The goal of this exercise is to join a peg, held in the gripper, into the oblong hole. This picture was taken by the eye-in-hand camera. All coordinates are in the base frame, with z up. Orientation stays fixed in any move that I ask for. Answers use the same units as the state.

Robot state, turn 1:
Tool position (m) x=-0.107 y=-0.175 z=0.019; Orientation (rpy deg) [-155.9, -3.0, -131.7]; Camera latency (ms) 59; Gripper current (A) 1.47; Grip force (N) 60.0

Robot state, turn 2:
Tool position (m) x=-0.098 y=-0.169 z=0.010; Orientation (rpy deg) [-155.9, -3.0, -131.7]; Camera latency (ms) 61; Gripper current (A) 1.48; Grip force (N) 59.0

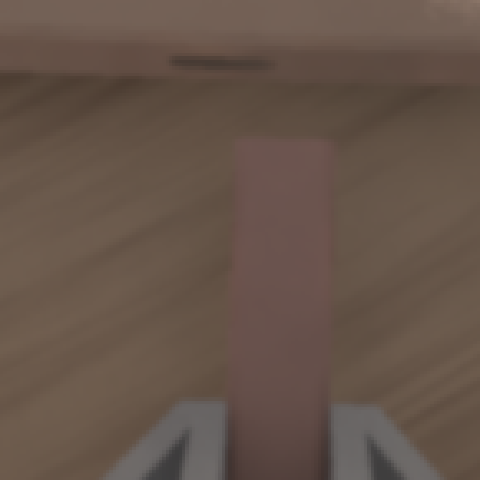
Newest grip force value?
59.0 N

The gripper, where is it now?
x=-0.098 y=-0.169 z=0.010
